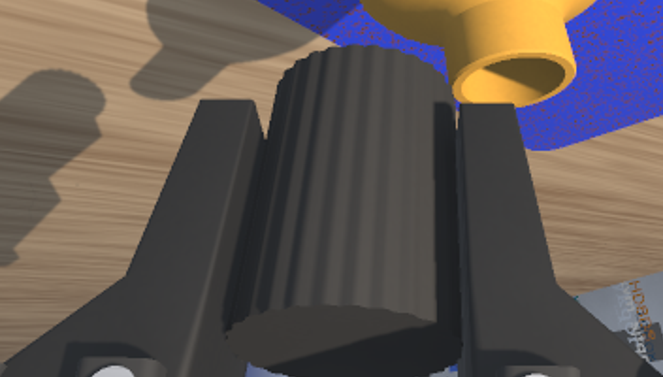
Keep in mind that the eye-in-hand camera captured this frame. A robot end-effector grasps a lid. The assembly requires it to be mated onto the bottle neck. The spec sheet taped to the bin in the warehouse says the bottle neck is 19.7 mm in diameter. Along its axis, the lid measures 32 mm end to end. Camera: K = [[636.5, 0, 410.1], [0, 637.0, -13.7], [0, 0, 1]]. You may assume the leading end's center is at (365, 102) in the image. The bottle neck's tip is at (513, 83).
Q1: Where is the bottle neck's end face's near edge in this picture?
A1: (515, 52)
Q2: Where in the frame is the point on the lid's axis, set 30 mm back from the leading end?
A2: (346, 332)
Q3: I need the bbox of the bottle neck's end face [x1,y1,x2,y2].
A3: [450, 51, 576, 110]
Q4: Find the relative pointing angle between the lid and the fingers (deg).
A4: 0°
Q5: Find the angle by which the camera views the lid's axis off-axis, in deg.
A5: 54°
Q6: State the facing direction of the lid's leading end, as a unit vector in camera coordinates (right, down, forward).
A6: [0.02, -0.69, 0.72]
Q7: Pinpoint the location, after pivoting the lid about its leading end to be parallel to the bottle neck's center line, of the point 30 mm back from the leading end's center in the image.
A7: (380, 343)
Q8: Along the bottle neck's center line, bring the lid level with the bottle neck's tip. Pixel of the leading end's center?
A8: (364, 78)
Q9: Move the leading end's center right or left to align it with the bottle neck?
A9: Right
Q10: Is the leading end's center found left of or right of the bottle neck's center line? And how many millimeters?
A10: Left, 21.9 mm
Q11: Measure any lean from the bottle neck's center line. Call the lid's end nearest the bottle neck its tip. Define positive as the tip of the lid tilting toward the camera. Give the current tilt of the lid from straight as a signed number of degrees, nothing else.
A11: -11
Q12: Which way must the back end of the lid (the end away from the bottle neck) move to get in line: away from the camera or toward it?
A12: Away from the camera
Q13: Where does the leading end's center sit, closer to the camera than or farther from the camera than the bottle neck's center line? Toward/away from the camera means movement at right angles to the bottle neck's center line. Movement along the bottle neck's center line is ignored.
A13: Closer
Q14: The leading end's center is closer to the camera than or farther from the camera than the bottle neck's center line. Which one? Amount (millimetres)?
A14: Closer, 8.0 mm
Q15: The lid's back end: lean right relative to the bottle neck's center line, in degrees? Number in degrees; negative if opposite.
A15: -5
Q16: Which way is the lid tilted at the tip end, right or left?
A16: Right
